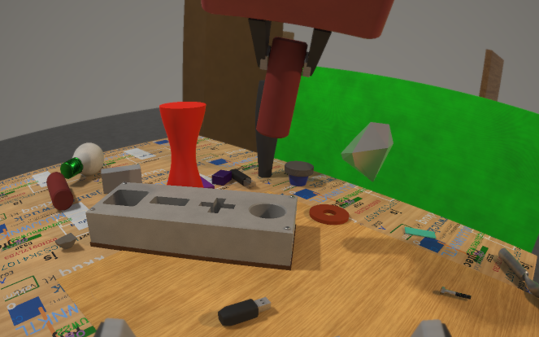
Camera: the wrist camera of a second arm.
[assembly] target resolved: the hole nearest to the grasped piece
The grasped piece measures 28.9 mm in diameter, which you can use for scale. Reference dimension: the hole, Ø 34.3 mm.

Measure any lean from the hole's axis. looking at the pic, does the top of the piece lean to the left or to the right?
right

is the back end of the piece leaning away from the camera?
no

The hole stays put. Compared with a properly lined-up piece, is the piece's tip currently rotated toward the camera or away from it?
The tip is rotated 3° away from the camera.

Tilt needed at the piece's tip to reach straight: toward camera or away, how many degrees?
Toward, 3°
